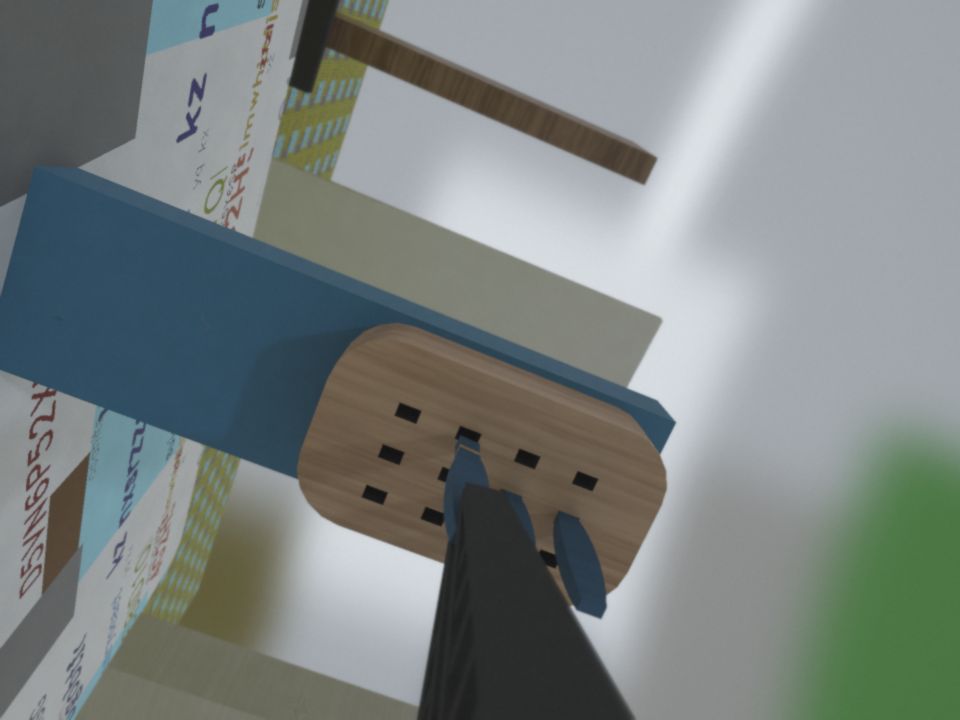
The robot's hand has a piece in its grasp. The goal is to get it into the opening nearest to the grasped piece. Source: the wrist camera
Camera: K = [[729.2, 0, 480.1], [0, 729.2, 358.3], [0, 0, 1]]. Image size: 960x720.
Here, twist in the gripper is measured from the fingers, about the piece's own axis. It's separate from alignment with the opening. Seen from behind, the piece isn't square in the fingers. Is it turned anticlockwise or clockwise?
clockwise
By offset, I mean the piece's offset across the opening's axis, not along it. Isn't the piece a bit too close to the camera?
No
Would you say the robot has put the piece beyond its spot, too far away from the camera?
Yes
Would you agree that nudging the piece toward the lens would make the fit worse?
No
